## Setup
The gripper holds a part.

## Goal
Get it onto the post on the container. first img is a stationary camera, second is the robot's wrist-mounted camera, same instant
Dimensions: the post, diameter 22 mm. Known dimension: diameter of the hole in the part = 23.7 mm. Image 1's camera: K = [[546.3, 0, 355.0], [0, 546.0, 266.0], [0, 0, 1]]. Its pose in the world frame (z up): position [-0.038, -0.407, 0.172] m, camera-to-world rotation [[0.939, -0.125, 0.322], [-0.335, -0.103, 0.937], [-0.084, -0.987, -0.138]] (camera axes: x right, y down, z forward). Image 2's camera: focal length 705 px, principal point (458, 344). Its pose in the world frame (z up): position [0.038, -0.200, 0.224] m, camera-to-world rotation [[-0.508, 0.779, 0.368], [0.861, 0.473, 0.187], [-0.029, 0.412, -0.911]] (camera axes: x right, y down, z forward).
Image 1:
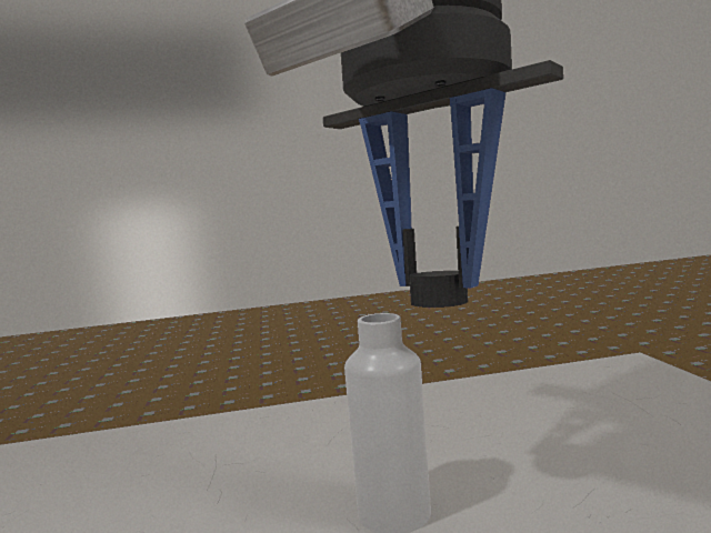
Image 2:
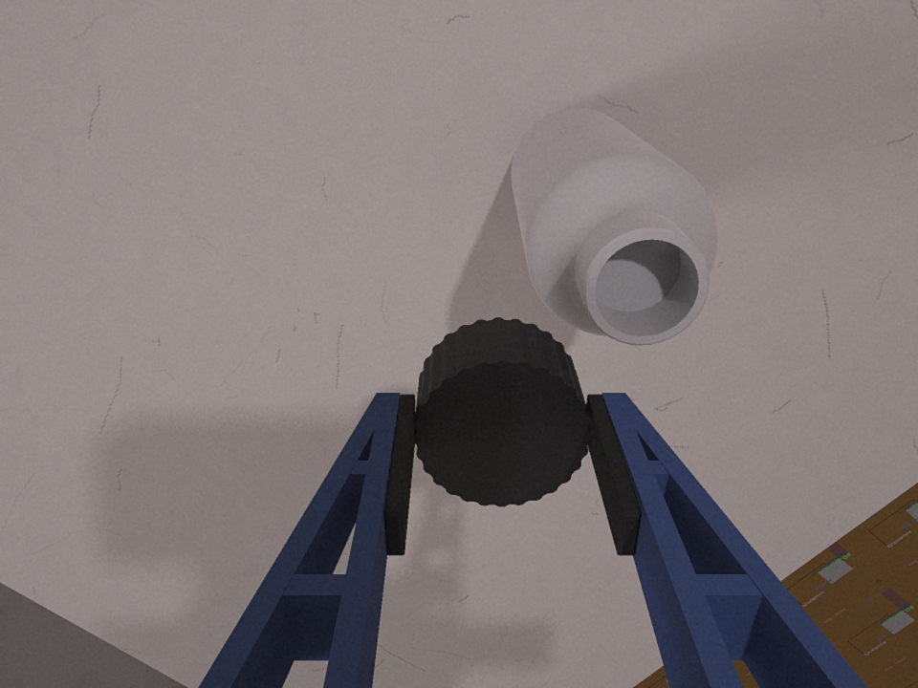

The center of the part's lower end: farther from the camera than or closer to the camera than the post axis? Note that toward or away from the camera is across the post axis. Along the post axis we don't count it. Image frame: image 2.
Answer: farther

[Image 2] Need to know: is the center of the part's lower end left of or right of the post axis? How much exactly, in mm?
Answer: left, 29.8 mm

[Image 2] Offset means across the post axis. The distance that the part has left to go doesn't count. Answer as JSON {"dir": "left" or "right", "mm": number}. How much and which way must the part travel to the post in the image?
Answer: {"dir": "right", "mm": 29.8}
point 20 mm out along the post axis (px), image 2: (675, 335)
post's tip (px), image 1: (378, 318)
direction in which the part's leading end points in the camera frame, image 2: [0.00, -0.47, 0.88]
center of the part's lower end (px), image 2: (497, 389)
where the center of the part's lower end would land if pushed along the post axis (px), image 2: (497, 373)
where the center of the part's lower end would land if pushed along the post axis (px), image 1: (440, 314)
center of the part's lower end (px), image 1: (439, 303)
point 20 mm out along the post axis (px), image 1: (375, 279)
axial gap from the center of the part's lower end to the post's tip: 6.0 mm
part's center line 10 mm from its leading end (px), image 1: (438, 283)
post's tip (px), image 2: (646, 289)
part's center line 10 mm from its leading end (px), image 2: (500, 420)

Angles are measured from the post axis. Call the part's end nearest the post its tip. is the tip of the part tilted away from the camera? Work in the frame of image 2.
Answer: no

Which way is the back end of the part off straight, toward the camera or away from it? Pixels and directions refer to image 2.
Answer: Away from the camera, by 4°.
